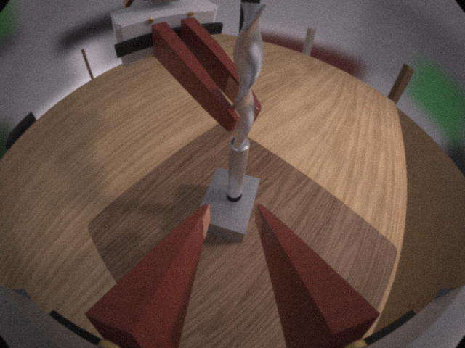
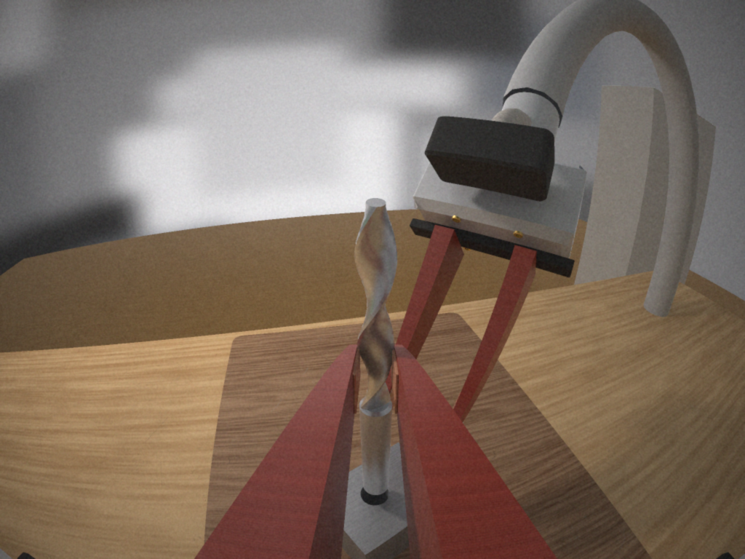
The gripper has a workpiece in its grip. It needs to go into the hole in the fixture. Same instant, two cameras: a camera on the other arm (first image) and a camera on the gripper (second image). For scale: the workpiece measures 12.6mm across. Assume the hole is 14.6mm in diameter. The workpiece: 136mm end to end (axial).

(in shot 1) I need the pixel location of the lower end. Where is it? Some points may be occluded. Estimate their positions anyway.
(234, 192)
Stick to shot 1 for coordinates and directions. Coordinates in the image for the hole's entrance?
(233, 195)
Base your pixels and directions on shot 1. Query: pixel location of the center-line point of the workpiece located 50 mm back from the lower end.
(238, 154)
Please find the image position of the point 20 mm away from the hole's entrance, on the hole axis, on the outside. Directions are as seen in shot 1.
(234, 183)
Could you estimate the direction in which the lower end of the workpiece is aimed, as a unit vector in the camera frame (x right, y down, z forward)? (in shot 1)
[-0.04, 0.57, 0.82]
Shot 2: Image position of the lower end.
(375, 485)
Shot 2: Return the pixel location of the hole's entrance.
(374, 493)
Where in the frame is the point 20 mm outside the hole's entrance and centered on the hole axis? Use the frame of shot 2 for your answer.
(374, 473)
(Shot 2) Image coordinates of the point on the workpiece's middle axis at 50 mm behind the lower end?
(375, 422)
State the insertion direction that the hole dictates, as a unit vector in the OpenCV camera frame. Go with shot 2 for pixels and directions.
[-0.01, 0.90, 0.43]
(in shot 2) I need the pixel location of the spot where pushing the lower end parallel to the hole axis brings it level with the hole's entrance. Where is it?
(375, 492)
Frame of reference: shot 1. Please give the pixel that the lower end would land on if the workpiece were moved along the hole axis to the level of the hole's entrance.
(233, 195)
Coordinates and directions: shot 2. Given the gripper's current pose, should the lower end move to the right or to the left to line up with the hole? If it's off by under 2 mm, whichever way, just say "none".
none
